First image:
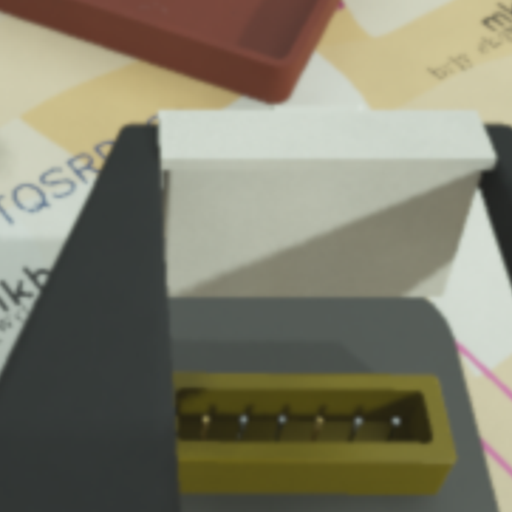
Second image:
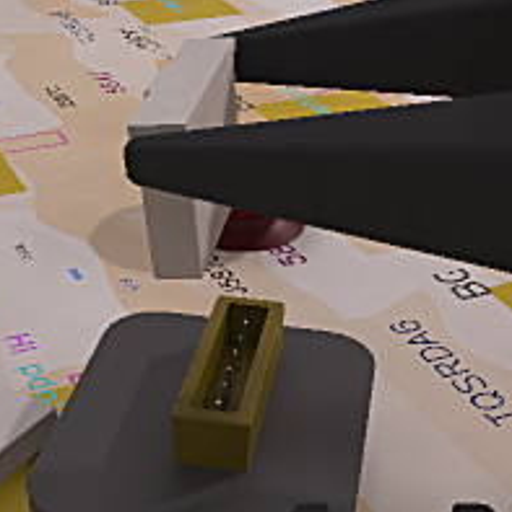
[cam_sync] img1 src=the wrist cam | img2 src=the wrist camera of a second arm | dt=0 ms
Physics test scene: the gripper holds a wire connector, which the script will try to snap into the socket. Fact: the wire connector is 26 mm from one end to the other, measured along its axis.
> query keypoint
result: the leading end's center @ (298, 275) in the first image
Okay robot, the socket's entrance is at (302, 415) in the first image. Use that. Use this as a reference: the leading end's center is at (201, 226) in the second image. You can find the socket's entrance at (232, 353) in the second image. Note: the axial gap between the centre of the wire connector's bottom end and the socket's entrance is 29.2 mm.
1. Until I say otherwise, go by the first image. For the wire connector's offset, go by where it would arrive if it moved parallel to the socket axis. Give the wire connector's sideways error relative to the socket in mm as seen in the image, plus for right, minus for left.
-5.8 mm

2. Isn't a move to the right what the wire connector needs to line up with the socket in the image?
Yes

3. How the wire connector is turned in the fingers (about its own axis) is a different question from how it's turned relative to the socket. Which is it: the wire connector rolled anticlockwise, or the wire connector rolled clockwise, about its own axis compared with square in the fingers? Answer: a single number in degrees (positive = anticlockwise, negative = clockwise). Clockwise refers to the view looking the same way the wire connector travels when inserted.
0

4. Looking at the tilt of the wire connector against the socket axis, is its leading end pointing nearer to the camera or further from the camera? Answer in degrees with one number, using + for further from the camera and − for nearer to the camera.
-6

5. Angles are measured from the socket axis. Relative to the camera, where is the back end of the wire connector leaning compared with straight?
Away from the camera

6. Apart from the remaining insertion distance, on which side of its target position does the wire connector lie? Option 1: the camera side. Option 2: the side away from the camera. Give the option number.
2

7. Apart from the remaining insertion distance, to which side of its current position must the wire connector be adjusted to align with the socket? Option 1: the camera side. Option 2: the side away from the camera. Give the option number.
1

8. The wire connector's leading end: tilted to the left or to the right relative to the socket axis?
right
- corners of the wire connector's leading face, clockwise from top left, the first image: (158, 252), (430, 252), (445, 298), (160, 298)
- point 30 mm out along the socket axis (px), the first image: (334, 308)
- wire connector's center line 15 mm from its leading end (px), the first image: (311, 199)
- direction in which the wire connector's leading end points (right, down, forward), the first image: [0.00, 0.77, 0.64]
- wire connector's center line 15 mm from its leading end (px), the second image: (192, 145)
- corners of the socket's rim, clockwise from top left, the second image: (228, 302), (270, 306), (237, 413), (189, 407)
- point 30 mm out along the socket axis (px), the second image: (238, 216)
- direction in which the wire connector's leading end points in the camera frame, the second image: [0.10, 0.75, 0.66]
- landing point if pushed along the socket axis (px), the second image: (199, 360)
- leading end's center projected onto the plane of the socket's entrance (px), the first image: (273, 380)
